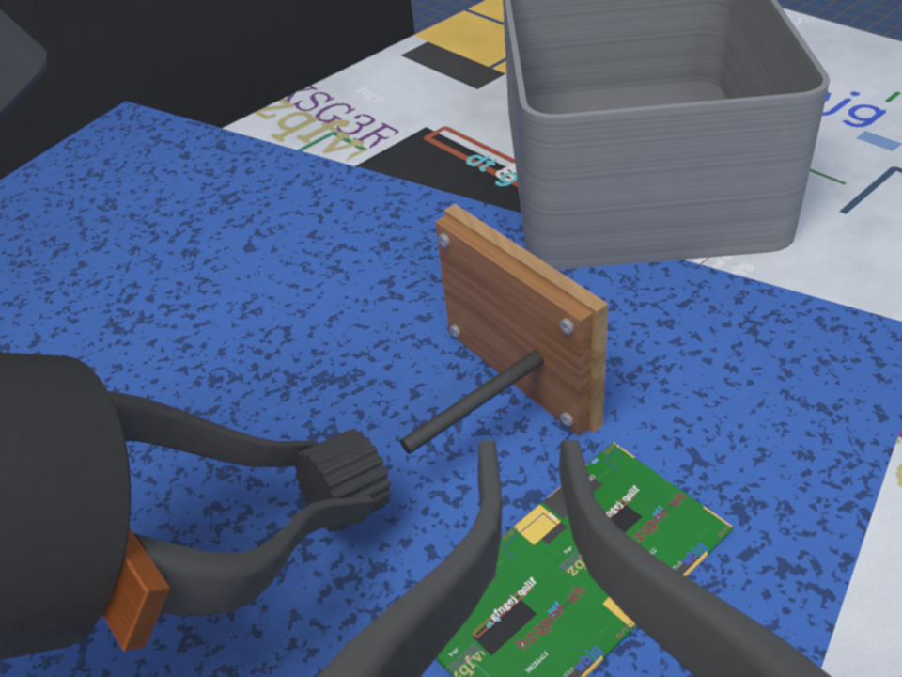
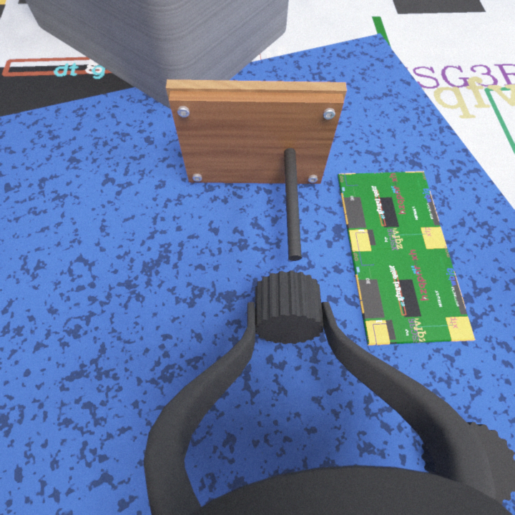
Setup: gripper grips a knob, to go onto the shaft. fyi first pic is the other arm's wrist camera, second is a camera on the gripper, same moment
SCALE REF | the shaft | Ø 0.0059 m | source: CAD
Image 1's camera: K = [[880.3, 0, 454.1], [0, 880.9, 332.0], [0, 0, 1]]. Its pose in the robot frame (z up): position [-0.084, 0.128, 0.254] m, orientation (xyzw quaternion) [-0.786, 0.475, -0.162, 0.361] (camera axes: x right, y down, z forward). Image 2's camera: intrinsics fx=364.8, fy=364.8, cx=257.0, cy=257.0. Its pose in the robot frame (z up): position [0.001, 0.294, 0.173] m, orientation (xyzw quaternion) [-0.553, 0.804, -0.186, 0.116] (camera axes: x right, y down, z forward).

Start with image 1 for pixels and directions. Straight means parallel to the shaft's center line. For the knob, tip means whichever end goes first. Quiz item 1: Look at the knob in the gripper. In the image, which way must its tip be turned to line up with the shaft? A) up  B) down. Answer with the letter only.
A
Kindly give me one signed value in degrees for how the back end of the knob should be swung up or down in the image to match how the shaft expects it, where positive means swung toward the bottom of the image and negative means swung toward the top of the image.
+8°
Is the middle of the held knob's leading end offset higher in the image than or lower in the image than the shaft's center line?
Higher
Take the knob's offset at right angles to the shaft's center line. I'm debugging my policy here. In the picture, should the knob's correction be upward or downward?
Downward
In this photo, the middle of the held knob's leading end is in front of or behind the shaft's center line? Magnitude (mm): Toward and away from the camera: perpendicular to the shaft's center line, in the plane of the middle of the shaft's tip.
Behind, 4.4 mm
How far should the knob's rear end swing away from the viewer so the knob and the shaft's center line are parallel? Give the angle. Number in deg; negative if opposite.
+8
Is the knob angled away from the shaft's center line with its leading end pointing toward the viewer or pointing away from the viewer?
Away
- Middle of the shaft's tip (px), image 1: (405,446)
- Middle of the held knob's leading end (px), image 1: (367,467)
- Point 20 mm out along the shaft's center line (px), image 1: (355,480)
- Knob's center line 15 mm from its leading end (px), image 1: (328,486)
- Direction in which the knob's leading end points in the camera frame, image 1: [0.79, -0.33, 0.52]
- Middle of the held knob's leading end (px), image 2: (287,288)
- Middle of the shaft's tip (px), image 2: (294,258)
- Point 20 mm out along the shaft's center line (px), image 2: (297,301)
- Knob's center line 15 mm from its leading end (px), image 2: (288,319)
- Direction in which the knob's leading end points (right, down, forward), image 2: [0.02, -0.81, 0.59]
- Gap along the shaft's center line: 13.2 mm
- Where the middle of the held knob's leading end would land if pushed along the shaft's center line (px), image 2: (286,260)
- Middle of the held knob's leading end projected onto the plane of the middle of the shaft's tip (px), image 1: (399,445)
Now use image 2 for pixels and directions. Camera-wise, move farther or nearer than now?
Nearer
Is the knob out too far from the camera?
Yes
